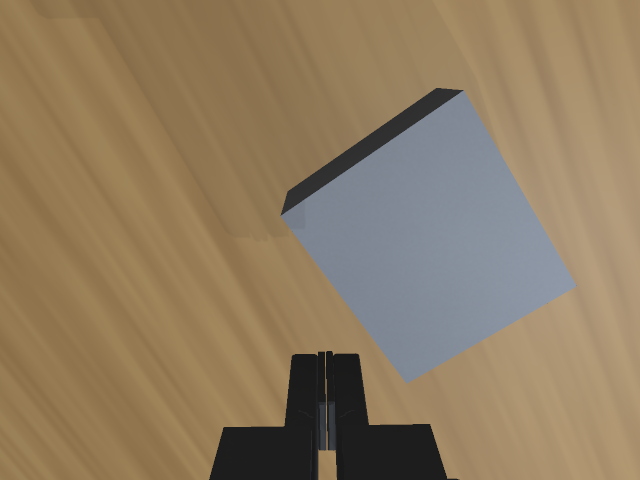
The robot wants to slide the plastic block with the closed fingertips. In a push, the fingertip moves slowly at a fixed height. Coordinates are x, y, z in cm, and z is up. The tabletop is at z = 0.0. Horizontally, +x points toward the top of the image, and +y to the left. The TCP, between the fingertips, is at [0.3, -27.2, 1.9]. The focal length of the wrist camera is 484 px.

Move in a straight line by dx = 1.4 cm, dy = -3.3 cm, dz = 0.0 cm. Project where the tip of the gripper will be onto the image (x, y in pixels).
[460, 323]

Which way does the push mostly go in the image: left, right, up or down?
right

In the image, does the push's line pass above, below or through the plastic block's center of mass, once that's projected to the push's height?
Below it

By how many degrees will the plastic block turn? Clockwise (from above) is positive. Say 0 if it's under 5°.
-37

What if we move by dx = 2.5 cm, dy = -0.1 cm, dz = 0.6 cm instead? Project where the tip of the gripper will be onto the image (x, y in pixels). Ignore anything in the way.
[332, 293]

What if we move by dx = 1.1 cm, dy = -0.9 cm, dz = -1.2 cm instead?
[356, 311]

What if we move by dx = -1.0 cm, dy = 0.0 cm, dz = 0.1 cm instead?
[325, 406]
